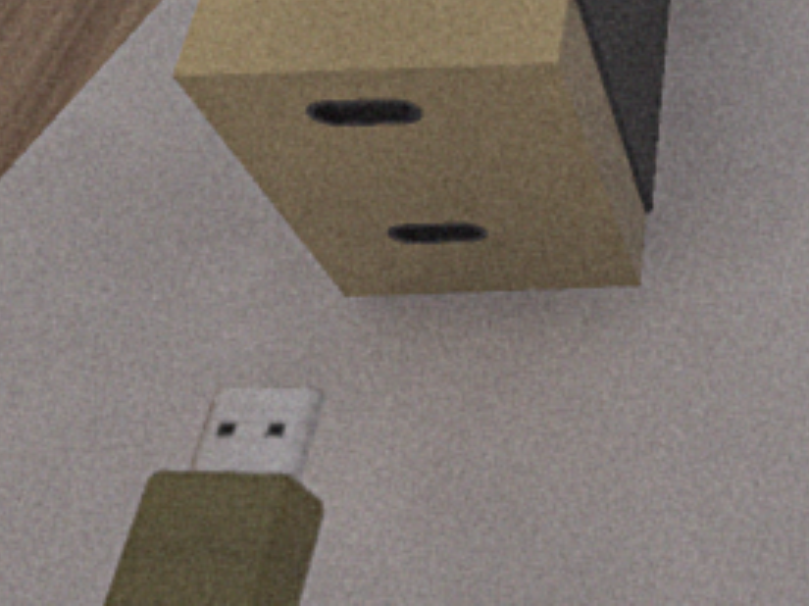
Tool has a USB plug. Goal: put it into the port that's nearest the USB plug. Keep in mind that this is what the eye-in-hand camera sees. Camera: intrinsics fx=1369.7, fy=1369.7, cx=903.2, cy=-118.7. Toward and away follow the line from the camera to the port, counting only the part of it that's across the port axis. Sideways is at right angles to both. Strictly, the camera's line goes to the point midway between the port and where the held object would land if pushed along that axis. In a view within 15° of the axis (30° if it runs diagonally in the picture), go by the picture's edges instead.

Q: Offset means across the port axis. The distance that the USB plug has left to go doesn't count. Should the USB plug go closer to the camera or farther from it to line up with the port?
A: Farther
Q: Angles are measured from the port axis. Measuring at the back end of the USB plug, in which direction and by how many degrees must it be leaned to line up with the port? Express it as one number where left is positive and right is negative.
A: -3°
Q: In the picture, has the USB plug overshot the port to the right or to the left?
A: It has overshot to the left.
